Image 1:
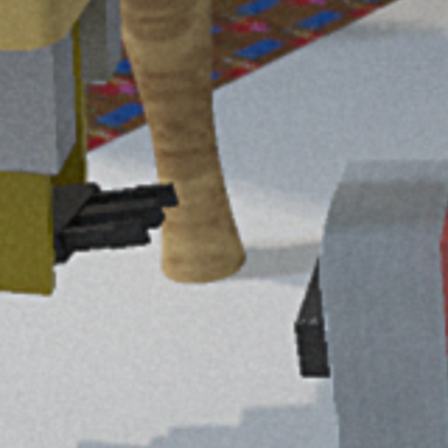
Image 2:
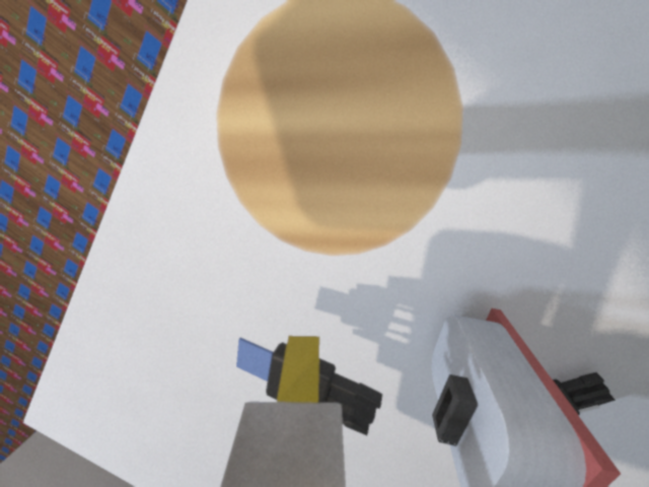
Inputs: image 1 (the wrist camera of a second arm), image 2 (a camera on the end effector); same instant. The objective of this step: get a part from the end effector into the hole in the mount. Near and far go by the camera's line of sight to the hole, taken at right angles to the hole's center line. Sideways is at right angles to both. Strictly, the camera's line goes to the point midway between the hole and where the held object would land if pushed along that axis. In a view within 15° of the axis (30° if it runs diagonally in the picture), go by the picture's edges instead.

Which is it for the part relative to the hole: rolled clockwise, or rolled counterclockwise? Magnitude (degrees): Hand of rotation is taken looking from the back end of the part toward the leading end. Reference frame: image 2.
0°
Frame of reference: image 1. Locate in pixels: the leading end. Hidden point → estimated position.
(160, 213)
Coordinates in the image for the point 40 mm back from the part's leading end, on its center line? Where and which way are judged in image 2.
(272, 368)
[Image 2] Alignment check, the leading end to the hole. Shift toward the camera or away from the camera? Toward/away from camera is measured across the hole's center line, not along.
Away
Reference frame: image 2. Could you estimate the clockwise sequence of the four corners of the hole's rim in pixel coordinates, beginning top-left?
(449, 385), (452, 398), (438, 429), (435, 416)
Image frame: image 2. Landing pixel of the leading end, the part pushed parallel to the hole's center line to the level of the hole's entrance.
(465, 435)
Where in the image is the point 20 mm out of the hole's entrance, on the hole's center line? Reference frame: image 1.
(210, 313)
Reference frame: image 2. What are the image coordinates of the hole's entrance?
(443, 408)
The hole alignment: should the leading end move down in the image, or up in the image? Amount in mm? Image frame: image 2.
Up, 7.3 mm
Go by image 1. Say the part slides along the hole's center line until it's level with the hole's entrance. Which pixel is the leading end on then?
(310, 212)
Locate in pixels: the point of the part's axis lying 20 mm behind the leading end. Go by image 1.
(73, 222)
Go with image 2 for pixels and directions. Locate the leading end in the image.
(374, 415)
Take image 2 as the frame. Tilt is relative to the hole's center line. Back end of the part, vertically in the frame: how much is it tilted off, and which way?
11°, up
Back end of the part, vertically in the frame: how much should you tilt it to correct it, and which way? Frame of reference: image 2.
11°, down
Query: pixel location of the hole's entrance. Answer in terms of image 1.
(309, 314)
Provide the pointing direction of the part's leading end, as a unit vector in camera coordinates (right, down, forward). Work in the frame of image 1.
[0.93, -0.10, -0.35]
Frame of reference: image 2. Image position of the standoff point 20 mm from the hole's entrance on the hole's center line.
(394, 397)
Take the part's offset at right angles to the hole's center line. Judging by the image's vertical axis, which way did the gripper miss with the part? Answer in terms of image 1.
Up
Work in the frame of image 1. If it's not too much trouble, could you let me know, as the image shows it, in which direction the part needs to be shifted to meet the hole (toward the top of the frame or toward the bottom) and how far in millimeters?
Toward the bottom of the frame, 19.9 mm
